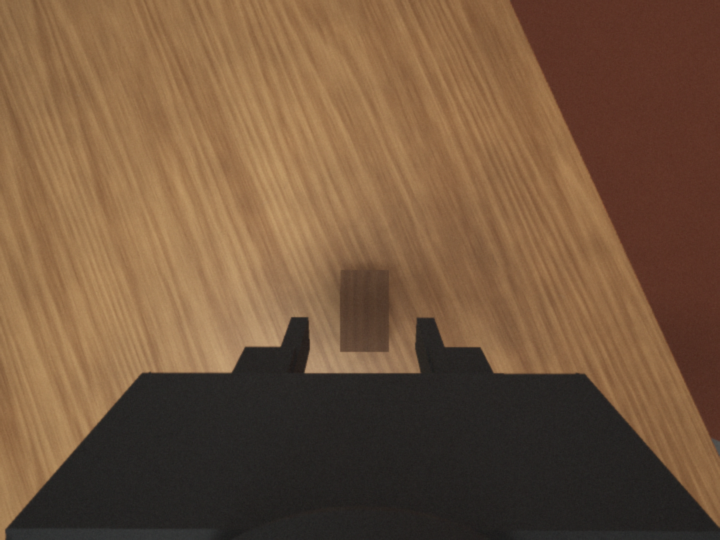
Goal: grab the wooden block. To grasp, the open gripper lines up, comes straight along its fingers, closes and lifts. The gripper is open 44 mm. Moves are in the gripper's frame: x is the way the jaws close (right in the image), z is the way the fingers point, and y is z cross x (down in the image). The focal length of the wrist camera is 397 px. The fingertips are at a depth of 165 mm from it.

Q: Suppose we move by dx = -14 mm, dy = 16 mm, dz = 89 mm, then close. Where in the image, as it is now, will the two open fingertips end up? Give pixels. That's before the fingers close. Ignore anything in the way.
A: [306, 283] and [375, 283]

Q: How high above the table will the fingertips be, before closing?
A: 12 mm

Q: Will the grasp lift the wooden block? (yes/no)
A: no
